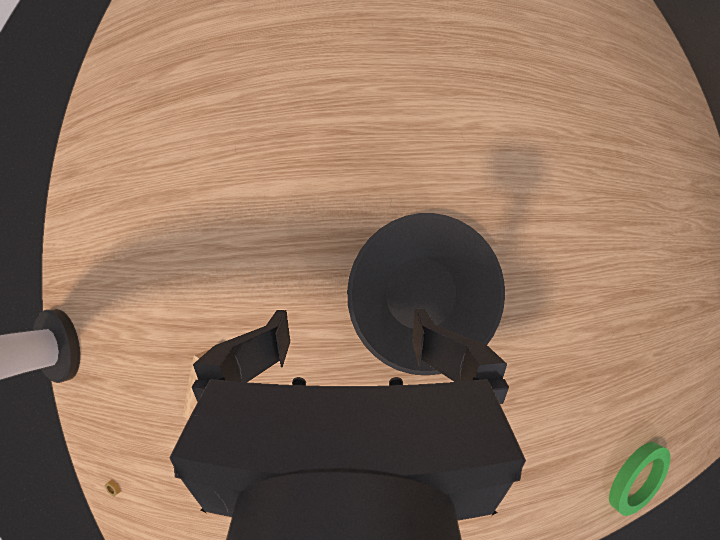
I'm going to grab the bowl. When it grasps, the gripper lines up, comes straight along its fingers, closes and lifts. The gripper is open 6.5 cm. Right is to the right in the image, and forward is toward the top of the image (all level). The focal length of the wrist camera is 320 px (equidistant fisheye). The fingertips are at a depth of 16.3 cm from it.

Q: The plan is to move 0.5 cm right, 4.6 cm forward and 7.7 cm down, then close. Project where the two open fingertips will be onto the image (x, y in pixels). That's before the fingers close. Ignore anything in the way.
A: (317, 254) and (402, 253)

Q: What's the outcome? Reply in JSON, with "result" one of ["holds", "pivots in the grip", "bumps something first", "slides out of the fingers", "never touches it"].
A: {"result": "pivots in the grip"}

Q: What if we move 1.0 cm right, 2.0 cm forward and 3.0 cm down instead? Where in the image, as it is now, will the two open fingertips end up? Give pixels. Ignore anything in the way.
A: (314, 288) and (420, 287)

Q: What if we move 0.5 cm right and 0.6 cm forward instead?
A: (298, 314) and (423, 313)
